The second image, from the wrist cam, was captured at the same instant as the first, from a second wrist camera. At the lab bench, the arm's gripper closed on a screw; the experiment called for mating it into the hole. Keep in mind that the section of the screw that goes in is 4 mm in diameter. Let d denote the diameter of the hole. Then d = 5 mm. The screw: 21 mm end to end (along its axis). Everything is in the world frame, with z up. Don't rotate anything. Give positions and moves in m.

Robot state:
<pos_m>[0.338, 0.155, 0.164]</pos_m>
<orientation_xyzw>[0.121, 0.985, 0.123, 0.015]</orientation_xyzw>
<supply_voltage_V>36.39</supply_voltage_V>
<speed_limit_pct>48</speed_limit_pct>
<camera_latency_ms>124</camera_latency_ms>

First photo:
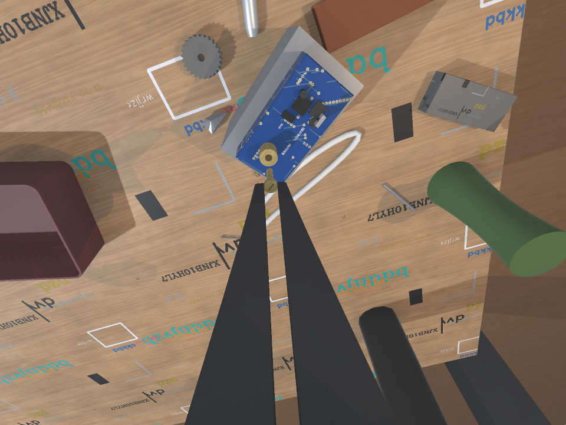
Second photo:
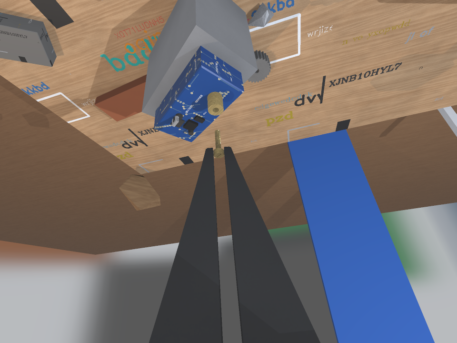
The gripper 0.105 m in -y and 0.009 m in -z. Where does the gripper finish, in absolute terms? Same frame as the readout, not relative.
[0.338, 0.050, 0.155]
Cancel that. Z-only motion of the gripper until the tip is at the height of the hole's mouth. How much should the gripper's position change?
[0.000, 0.000, -0.021]
